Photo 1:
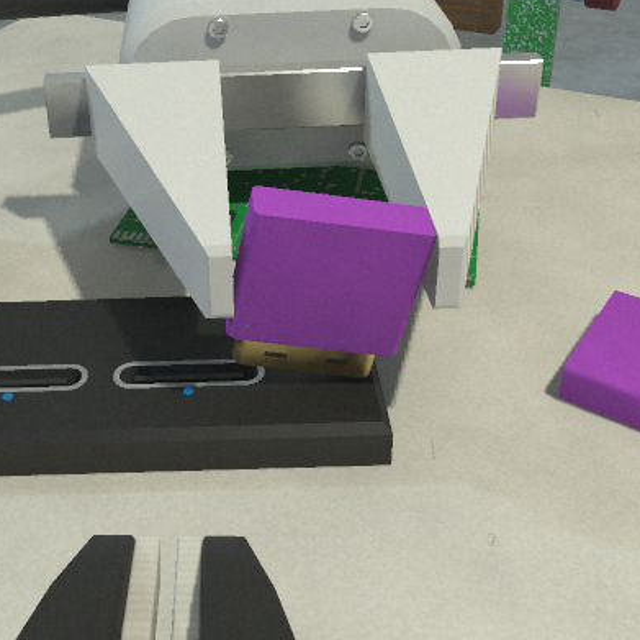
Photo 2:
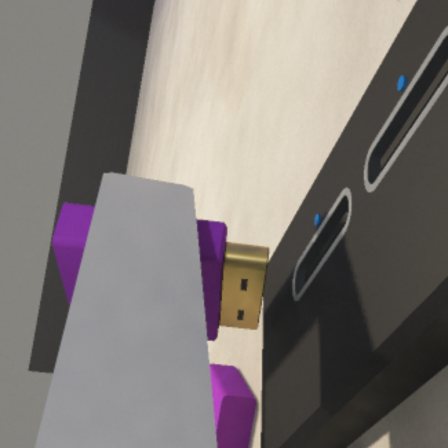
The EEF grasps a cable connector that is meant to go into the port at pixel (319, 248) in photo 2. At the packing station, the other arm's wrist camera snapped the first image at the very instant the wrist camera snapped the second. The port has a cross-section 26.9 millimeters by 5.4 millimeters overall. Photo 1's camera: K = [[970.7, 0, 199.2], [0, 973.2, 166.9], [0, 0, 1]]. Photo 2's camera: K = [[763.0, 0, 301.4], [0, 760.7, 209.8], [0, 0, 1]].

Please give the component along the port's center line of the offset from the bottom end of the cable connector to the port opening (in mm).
3.6 mm

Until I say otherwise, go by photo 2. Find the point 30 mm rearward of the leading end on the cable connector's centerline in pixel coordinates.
[100, 272]

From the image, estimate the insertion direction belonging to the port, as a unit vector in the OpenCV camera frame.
[0.95, 0.16, 0.26]

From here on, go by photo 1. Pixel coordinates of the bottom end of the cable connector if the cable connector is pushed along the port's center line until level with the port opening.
[300, 378]

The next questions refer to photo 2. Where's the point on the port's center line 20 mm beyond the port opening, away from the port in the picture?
[198, 229]

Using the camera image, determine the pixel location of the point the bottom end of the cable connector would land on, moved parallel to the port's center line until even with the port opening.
[282, 293]

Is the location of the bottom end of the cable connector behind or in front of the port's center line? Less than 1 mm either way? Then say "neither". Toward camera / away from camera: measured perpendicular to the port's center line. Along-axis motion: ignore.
behind

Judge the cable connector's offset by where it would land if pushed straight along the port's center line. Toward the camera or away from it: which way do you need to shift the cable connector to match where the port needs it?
Toward

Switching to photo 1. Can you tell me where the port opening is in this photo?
[188, 373]

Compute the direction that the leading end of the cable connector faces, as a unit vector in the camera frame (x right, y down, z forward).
[-0.15, 0.83, 0.53]

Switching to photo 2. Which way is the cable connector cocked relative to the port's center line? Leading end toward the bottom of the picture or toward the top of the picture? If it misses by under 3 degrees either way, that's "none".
none

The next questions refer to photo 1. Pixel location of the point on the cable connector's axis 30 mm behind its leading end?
[337, 236]

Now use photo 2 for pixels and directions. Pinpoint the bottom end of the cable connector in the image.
[263, 291]

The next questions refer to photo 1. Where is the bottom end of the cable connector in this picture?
[300, 363]

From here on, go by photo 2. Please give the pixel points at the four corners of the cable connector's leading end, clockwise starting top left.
[270, 242], [267, 266], [257, 333], [259, 312]

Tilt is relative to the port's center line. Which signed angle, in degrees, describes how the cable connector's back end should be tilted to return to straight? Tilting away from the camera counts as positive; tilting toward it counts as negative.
-12.1°

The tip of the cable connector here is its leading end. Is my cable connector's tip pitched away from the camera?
No.

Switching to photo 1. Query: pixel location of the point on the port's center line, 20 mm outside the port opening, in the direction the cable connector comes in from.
[183, 287]

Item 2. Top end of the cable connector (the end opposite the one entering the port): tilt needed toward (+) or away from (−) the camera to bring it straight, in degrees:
-4.7°

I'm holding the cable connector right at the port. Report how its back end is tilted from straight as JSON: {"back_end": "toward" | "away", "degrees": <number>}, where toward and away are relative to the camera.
{"back_end": "toward", "degrees": 4.7}

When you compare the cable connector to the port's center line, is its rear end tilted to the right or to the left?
right

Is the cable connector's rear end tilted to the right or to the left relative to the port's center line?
right
